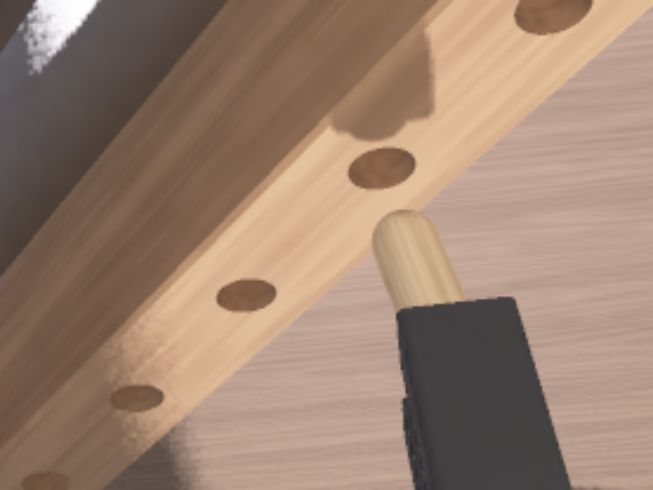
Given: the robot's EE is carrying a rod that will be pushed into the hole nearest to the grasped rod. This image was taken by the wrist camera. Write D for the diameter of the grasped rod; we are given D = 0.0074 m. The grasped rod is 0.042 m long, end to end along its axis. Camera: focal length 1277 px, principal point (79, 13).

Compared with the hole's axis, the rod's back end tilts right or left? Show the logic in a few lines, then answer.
Tip at (395, 216)
10 mm back along its center line: (426, 294)
If it were straight, that would be at (416, 294)
The difference has a component of 9.9 px right
At about 9.78 px/mm, that's 9.9 / 9.78 = 1.0 mm
Its back end leans asin(1.0 / 10) = 6° that way, so its tip points left
=> Right
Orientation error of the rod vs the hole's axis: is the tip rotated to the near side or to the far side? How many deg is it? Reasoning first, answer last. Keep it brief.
If it were straight, the rod would be seen about 55° from end-on
It's seen about 58° from end-on
Its back end leans 58 - 55 = 3° to the far side, so its tip points to the near side
=> Near side, 3°
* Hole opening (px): (381, 169)
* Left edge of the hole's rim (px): (348, 176)
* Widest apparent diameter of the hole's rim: 69 px
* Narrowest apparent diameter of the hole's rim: 41 px
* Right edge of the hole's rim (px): (415, 161)
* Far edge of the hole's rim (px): (386, 188)
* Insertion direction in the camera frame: [-0.04, -0.70, 0.71]
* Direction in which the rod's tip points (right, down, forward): [-0.15, -0.70, 0.70]
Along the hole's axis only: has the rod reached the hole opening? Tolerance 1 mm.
No
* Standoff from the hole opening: 7.7 mm
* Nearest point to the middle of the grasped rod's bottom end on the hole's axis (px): (396, 223)
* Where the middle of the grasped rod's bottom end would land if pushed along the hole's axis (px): (380, 161)
